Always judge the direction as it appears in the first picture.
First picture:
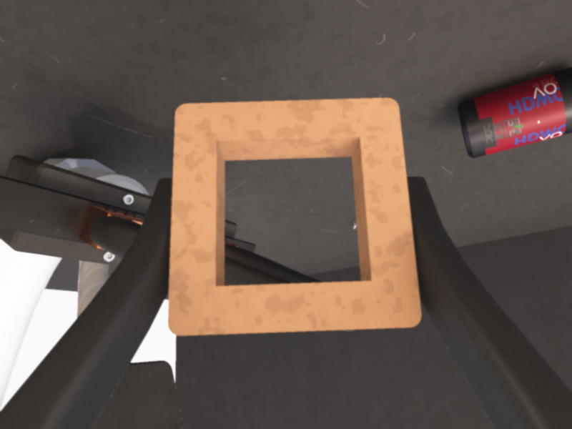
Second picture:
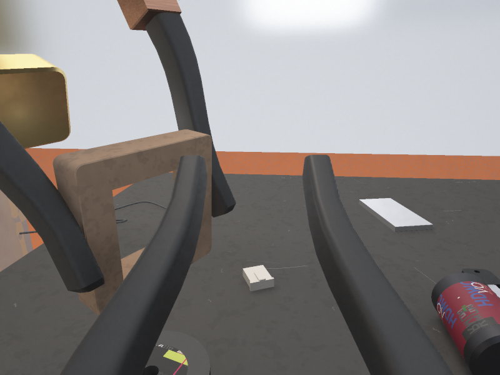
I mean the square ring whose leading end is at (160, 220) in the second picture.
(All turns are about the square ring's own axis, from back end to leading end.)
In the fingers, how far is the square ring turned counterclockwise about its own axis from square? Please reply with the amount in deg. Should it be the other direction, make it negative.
2
